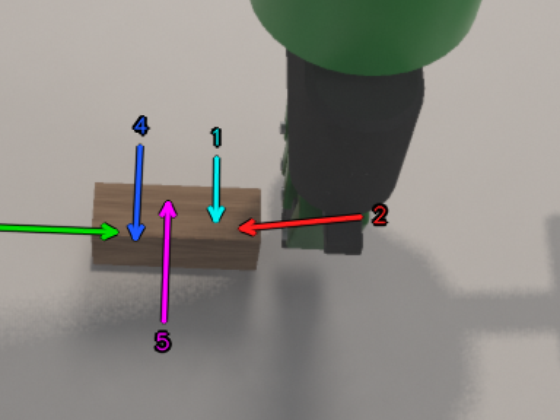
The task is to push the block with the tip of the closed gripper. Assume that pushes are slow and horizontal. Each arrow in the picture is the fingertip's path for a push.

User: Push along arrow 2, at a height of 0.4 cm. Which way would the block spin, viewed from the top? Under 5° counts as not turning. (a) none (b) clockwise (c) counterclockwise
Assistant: a
